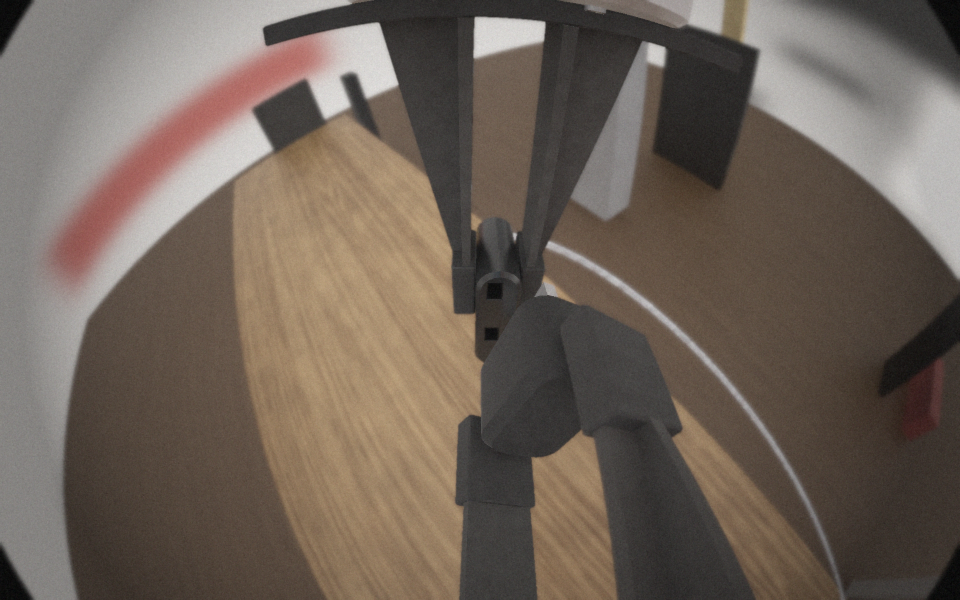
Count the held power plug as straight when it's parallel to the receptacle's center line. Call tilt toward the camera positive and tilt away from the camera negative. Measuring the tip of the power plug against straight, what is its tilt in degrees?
-7.5°

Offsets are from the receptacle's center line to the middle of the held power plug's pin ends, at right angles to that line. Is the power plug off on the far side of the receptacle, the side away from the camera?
No

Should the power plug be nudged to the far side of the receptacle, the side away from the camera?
Yes

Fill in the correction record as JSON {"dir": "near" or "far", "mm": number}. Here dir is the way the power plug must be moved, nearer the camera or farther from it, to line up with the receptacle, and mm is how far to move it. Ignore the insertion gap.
{"dir": "far", "mm": 3.0}

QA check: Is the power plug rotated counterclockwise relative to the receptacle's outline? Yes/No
No

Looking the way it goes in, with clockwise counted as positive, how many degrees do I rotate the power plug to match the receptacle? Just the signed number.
-21.2

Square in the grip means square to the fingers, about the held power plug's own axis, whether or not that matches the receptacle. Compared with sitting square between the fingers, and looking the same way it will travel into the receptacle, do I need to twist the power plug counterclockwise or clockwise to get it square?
clockwise

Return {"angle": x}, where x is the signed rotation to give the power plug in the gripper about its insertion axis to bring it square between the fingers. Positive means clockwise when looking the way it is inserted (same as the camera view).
{"angle": 6.7}

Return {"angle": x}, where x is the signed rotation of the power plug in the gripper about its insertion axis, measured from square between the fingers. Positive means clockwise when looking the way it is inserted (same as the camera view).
{"angle": -6.7}

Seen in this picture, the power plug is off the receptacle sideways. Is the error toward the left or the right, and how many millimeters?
Toward the right, 12.7 mm
